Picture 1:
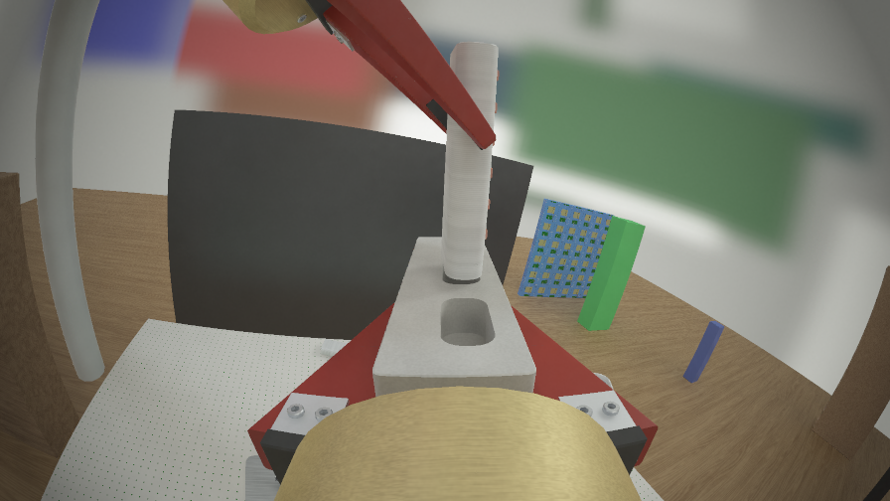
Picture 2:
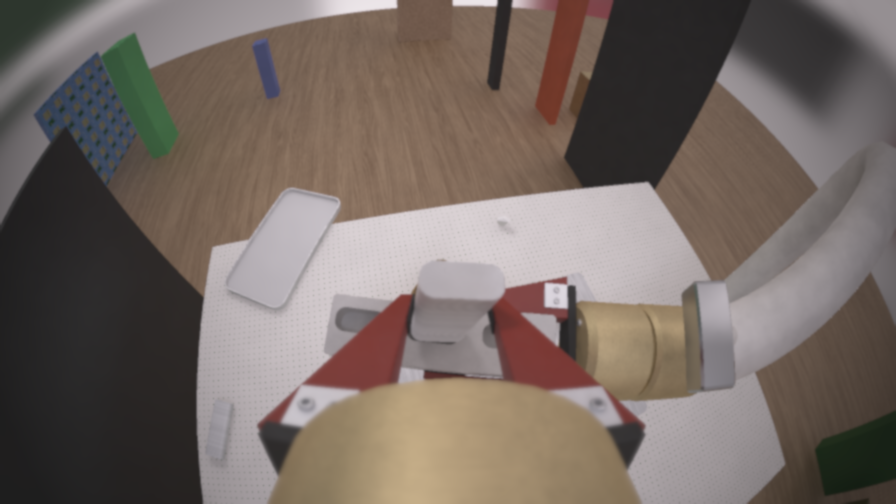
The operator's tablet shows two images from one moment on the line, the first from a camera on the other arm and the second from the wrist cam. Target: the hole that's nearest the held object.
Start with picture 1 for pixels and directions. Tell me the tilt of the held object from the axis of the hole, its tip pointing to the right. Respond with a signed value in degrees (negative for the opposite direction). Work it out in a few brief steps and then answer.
Tip at (460, 263)
50 mm back along its center line: (467, 145)
If it were straight, that would be at (460, 144)
The difference has a component of 6.9 px to the right
At about 2.53 px/mm, that's 6.9 / 2.53 = 2.7 mm
Its rear end leans asin(2.7 / 50) = 3° that way, so its tip points to the left
=> -3
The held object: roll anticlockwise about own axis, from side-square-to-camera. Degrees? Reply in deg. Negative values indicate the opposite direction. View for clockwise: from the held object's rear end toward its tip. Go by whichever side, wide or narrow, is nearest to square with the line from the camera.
9
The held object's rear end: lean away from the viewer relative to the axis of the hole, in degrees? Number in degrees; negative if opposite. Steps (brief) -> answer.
If it were straight, the held object would be seen about 73° from end-on
It's seen about 66° from end-on
Its rear end leans 73 - 66 = 7° toward the viewer, so its tip points away from the viewer
=> -7
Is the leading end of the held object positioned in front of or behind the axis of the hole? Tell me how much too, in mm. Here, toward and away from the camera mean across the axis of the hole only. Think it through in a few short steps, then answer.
Tip at (460, 263), hole at (460, 271)
Gap along the axis ≈ 4.4 mm
Pushed straight in, it lands at (460, 273)
Its miss has a component of 2.2 px toward the viewer
Scale that way ≈ 0.74 px/mm
Offset = 2.2 / 0.74 = 3.0 mm
=> in front, 3.0 mm
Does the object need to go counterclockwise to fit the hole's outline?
No
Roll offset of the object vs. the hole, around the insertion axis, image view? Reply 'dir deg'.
ccw 5
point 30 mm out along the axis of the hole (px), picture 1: (460, 203)
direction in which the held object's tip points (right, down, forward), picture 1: [-0.04, 0.93, 0.38]
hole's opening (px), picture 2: (433, 330)
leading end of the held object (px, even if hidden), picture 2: (438, 329)
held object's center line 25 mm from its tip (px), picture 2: (442, 320)
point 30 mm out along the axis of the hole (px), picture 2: (431, 320)
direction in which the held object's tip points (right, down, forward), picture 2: [-0.13, 0.42, 0.90]
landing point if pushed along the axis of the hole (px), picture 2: (438, 330)
